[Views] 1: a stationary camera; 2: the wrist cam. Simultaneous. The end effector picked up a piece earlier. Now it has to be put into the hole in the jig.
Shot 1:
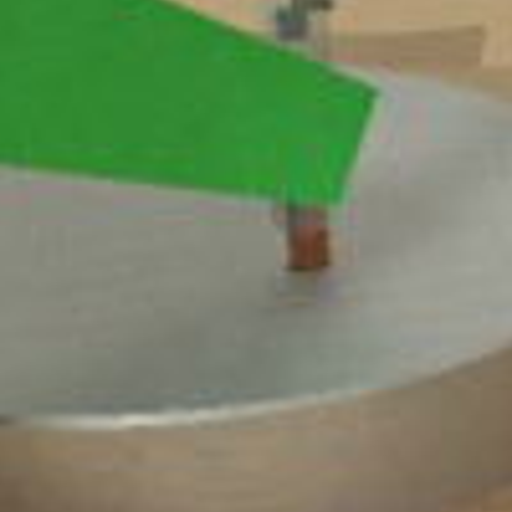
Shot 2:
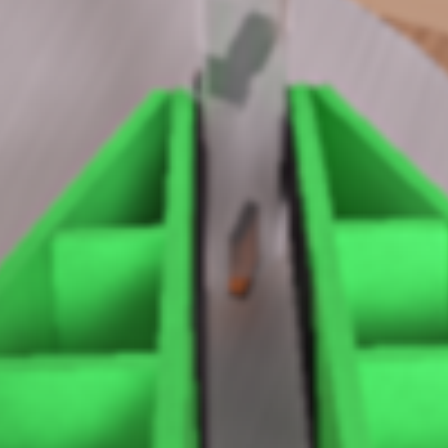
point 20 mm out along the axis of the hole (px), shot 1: (303, 85)
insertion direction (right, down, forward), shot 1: [0.02, 0.96, 0.26]
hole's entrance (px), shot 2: (245, 275)
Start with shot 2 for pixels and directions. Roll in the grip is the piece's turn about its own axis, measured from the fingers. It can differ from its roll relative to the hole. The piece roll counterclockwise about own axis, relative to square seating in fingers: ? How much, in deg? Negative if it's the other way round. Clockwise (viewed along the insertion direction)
-24
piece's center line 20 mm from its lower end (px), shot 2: (244, 136)
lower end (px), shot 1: (310, 263)
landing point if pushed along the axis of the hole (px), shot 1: (310, 265)
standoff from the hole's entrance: 0.2 mm
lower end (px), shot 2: (244, 274)
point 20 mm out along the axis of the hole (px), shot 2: (241, 131)
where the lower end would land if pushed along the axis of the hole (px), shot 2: (244, 275)
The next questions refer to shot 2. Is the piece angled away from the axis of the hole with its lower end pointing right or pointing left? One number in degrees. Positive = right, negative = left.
-1
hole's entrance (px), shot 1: (310, 265)
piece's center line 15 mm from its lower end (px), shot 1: (301, 130)
